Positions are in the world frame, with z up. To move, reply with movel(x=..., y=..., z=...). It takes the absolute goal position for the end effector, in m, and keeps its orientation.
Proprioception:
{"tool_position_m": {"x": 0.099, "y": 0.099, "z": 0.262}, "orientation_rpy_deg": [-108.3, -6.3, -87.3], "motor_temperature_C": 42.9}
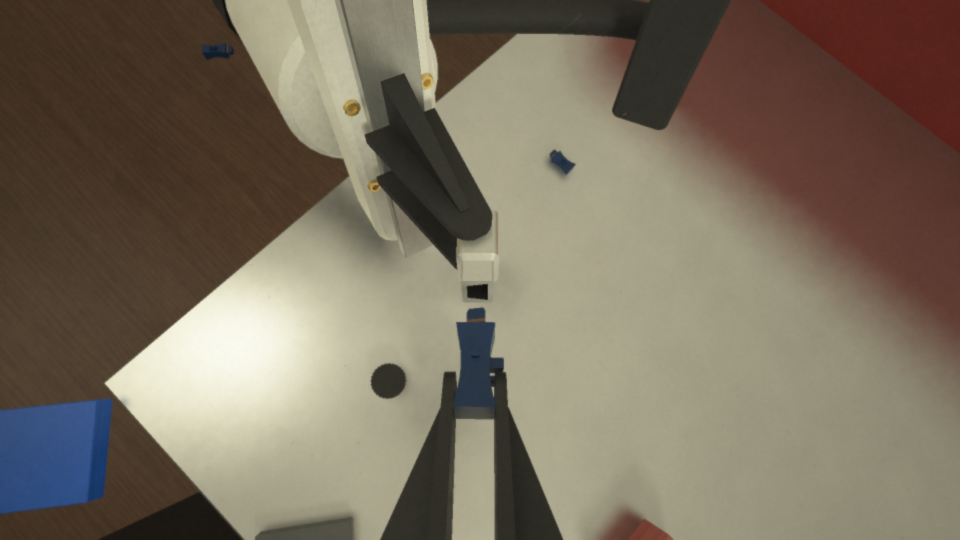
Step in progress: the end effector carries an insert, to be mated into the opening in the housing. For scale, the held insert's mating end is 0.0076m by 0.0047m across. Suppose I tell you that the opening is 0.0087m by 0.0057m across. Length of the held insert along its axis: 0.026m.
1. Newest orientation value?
[-108.3, -6.3, -87.3]
